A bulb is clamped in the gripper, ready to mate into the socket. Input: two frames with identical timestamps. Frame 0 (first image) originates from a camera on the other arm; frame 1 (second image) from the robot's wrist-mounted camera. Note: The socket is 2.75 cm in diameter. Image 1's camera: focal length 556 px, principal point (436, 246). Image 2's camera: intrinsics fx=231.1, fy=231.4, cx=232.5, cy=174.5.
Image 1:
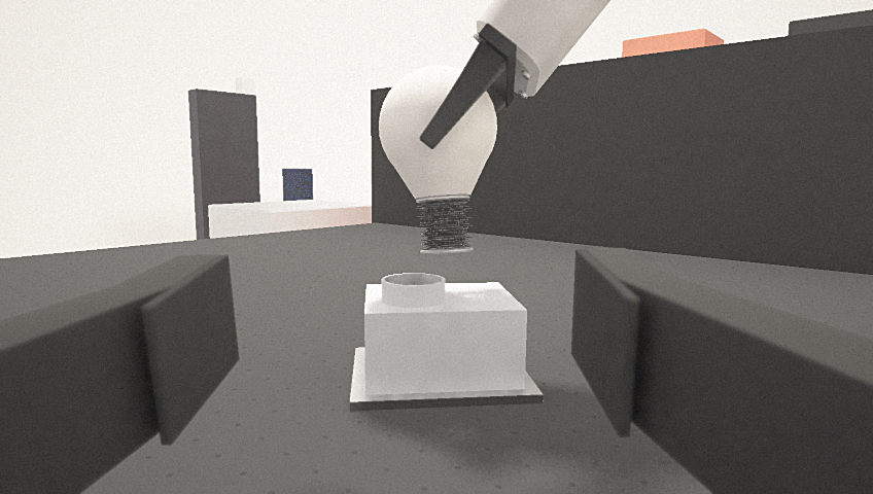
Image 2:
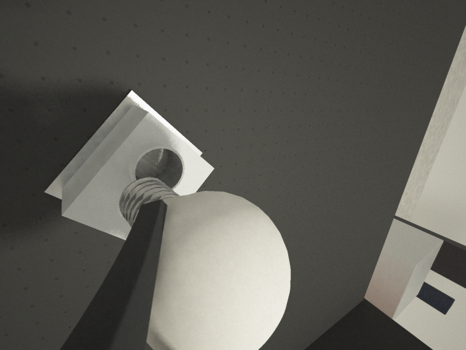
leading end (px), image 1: (446, 252)
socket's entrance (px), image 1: (413, 279)
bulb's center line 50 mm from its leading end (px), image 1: (439, 145)
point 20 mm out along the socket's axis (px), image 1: (413, 237)
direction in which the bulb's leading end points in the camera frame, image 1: [0.07, 1.00, 0.02]
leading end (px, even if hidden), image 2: (144, 199)
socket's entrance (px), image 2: (160, 171)
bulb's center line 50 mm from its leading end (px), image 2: (197, 254)
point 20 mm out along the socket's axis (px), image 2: (172, 184)
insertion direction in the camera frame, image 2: [-0.56, -0.34, 0.76]
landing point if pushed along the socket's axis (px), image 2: (137, 189)
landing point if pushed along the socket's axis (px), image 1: (446, 280)

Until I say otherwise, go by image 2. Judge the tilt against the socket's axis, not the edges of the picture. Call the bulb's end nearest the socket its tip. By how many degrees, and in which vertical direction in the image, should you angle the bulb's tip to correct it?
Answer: 3° down

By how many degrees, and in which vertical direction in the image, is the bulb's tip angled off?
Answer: 3° up

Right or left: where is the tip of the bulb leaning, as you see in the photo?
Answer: left

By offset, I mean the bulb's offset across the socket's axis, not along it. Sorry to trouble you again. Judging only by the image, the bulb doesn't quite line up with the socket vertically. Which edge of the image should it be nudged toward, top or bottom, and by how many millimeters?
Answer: Top, 7.6 mm

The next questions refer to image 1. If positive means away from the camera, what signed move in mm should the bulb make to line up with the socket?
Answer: +2.3 mm

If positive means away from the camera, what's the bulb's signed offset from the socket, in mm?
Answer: -2.3 mm
